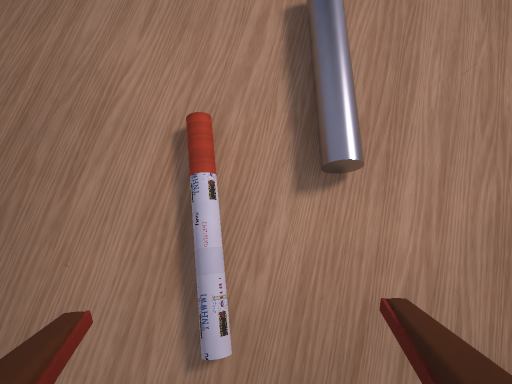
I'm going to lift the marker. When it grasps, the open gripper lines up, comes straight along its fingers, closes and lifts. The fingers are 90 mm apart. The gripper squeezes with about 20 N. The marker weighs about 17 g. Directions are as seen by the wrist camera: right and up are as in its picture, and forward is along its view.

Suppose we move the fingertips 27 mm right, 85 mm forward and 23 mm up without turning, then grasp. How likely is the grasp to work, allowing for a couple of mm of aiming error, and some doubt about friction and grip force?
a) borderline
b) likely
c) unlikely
c
